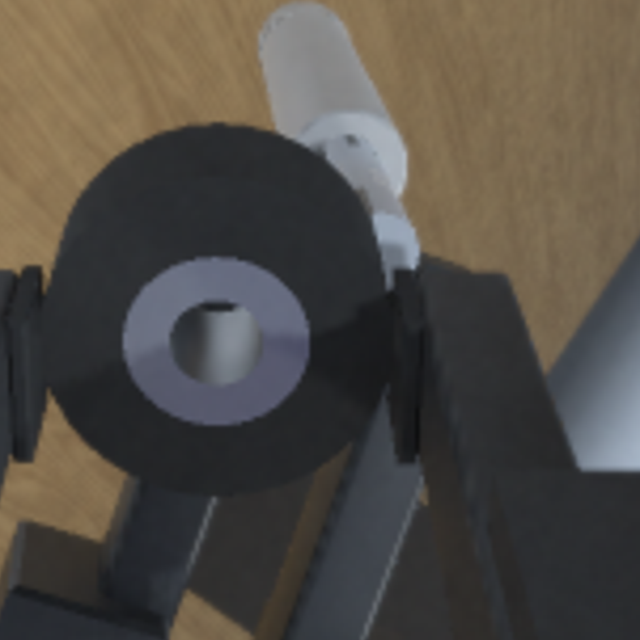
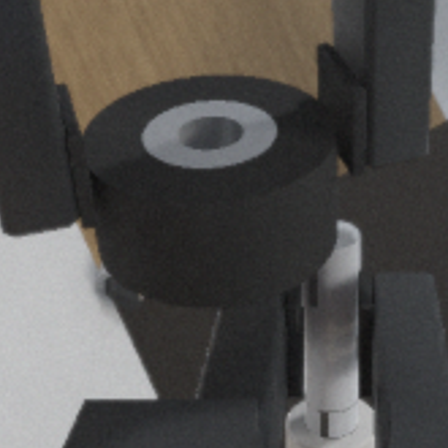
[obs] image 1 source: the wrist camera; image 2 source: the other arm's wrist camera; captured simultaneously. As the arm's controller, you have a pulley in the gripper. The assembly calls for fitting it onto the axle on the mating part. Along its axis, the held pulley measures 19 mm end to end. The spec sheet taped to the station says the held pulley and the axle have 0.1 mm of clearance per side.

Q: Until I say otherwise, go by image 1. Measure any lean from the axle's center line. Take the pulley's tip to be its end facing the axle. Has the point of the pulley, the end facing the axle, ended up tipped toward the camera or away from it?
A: Toward the camera
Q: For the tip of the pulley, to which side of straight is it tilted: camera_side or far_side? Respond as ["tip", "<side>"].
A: ["tip", "camera_side"]
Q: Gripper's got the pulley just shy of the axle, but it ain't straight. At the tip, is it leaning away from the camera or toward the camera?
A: Toward
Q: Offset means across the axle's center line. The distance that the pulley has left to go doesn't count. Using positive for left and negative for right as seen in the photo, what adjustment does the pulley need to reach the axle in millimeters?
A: -18.4 mm
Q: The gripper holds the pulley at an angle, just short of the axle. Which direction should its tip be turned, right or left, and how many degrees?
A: Left, 3 degrees
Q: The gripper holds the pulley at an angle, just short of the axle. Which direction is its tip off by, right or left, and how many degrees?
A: Right, 3 degrees
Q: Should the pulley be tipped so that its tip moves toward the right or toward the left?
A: Its tip should move toward the left.
